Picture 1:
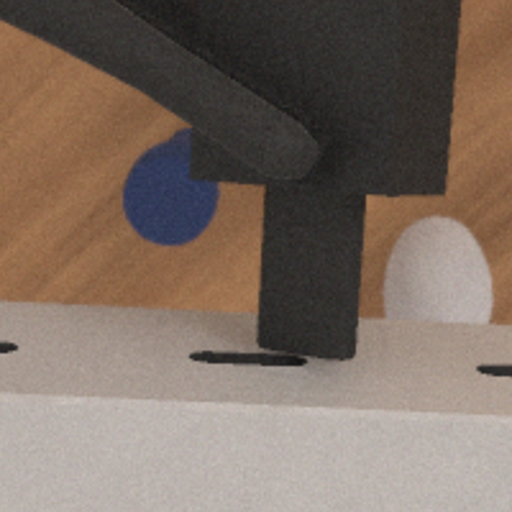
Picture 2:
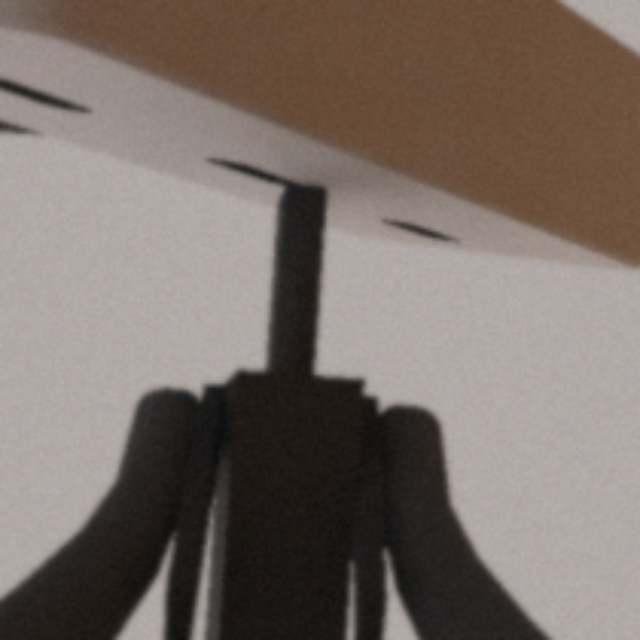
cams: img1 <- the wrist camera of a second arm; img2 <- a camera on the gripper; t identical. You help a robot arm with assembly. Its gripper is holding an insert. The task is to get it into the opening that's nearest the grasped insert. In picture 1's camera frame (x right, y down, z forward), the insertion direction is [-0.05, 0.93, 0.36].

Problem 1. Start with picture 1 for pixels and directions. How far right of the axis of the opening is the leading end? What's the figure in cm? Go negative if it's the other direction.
0.57
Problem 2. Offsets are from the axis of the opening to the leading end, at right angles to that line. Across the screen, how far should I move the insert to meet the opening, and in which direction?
5.7 mm to the left
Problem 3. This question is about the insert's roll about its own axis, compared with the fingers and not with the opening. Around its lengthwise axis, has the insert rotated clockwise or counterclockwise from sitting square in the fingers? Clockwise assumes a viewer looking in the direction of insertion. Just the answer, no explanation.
Clockwise
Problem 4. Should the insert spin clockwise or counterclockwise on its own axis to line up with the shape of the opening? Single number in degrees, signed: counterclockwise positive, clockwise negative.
38
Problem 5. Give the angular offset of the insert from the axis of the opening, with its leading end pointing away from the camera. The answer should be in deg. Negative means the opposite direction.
-7
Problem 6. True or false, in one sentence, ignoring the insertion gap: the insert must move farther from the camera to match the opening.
False, it must not move farther from the camera.
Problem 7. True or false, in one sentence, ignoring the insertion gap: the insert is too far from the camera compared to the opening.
True, it is too far from the camera.
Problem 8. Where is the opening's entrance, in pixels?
(248, 358)
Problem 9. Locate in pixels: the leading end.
(305, 352)
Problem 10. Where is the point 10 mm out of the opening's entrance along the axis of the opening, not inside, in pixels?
(253, 260)
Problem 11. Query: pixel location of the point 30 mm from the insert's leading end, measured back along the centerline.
(323, 42)
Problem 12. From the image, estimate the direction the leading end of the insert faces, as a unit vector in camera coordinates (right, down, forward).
[-0.05, 0.97, 0.24]
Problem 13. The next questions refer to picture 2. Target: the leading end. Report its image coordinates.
(302, 194)
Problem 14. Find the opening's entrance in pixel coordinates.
(257, 173)
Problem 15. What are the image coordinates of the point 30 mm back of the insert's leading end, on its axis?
(277, 540)
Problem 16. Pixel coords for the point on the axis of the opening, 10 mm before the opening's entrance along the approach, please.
(236, 290)
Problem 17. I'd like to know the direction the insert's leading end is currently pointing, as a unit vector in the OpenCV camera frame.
[0.07, -1.00, 0.04]
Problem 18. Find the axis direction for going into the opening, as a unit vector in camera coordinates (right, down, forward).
[0.17, -0.98, -0.02]
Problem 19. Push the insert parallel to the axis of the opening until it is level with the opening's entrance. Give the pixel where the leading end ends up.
(303, 187)
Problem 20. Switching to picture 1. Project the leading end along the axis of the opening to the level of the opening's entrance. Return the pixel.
(304, 358)
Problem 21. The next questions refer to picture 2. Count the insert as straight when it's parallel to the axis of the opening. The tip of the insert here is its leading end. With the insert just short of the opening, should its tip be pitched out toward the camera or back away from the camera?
Out toward the camera
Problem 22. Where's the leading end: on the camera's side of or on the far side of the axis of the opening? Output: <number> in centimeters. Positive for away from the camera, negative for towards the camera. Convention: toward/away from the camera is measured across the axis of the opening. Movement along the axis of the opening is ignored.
0.41
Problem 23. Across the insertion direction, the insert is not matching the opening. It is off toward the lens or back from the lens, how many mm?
Back from the lens, 4.1 mm.
